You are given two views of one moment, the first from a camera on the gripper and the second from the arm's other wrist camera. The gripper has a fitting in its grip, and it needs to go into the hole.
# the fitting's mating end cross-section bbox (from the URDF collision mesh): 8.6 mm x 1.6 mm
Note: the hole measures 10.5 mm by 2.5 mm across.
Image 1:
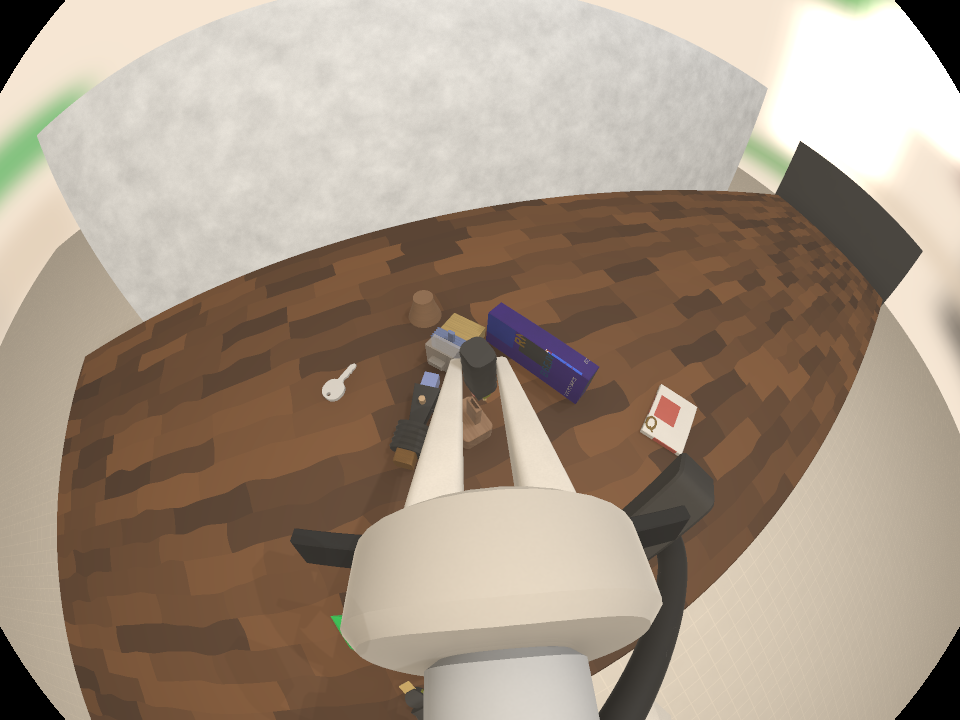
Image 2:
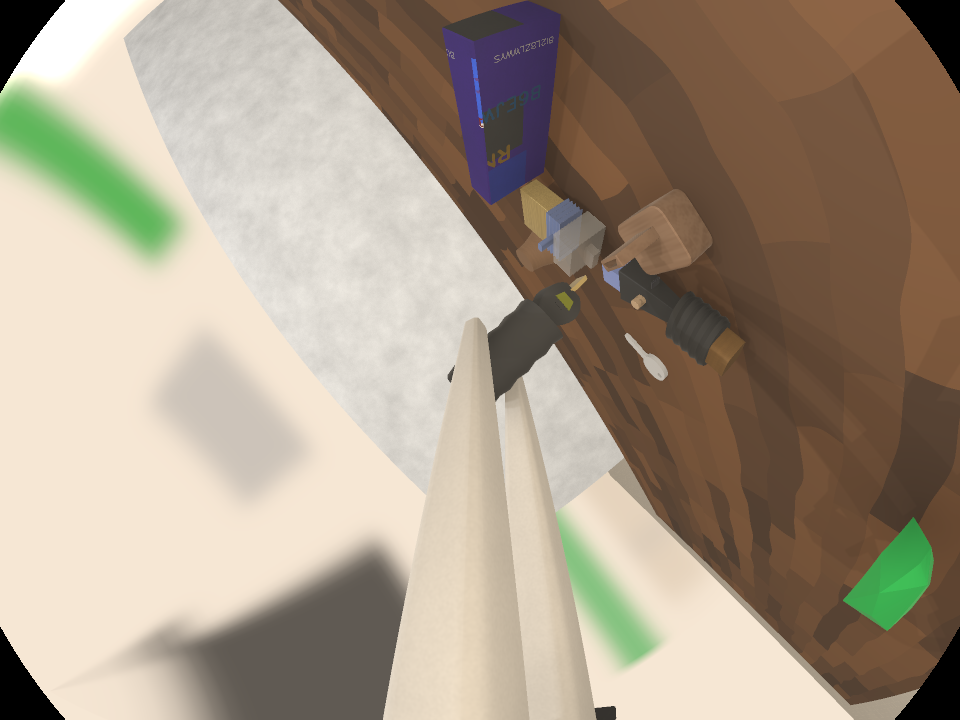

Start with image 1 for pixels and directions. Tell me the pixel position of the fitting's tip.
(481, 396)
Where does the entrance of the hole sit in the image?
(474, 403)
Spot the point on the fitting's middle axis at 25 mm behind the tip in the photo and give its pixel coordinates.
(480, 378)
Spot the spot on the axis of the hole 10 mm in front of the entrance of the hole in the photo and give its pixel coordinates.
(474, 397)
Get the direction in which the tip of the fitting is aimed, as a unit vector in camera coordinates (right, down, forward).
[0.05, 0.52, 0.85]
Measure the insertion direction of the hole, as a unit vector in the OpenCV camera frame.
[-0.04, 0.58, 0.81]
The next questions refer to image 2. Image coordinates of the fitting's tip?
(582, 278)
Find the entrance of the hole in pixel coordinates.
(611, 264)
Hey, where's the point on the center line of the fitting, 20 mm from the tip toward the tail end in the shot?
(541, 318)
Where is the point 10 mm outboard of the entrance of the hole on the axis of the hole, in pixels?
(591, 279)
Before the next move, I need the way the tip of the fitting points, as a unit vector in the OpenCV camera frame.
[0.72, -0.69, 0.01]
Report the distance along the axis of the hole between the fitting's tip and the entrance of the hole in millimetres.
15 mm
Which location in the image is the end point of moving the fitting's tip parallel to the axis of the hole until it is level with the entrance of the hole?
(612, 255)
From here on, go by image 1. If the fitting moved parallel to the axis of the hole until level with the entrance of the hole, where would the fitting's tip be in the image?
(480, 406)
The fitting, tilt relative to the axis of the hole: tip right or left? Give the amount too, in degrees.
4.9° right
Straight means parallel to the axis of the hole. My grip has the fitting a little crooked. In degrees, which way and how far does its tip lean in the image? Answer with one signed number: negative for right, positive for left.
-4.9°
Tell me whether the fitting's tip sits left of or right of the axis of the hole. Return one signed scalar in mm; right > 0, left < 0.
5
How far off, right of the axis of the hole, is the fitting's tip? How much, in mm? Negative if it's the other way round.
5
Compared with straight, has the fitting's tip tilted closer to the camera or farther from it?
Farther from the camera.
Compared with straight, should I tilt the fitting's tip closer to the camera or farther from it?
Closer to the camera.
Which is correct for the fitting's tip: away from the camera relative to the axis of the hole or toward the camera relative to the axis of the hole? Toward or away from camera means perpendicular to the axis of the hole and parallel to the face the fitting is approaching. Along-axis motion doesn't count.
Toward
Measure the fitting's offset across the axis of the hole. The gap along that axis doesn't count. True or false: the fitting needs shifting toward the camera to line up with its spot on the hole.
False
